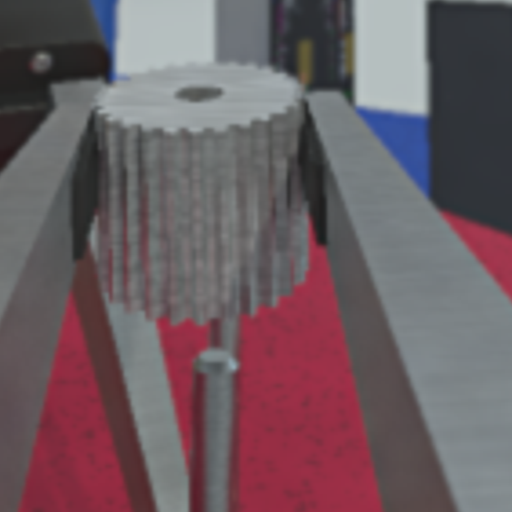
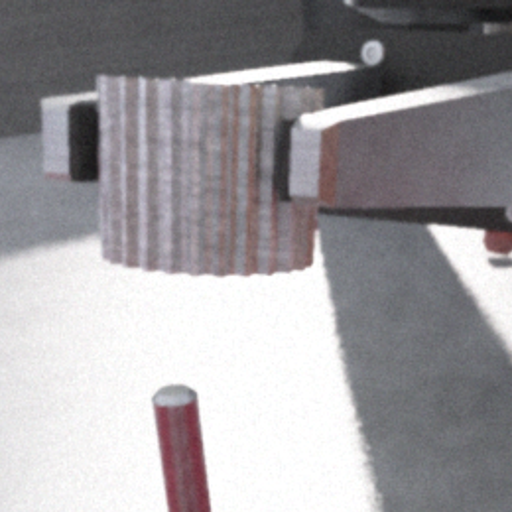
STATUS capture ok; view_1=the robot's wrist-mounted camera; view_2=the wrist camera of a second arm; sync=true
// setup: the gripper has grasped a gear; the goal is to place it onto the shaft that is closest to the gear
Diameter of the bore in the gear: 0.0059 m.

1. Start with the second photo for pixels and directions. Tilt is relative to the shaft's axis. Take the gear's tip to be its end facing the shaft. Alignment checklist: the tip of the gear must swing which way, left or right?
right
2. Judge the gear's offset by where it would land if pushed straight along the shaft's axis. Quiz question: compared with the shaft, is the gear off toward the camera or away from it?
Away from it
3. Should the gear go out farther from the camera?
No
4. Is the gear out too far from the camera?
Yes
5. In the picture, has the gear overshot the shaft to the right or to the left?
It has overshot to the right.
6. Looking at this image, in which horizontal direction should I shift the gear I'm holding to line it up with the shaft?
To the left.
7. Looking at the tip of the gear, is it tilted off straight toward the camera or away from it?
Toward
